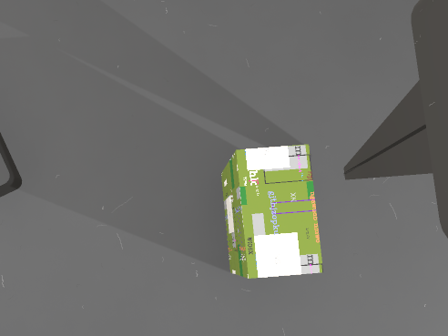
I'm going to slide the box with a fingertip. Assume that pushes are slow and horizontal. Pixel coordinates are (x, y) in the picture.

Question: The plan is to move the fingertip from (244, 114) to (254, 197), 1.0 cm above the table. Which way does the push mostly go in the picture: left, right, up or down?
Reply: down

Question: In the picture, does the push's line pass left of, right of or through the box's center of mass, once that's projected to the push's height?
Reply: Through it

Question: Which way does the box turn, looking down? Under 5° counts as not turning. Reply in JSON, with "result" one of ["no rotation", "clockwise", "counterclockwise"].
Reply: {"result": "no rotation"}
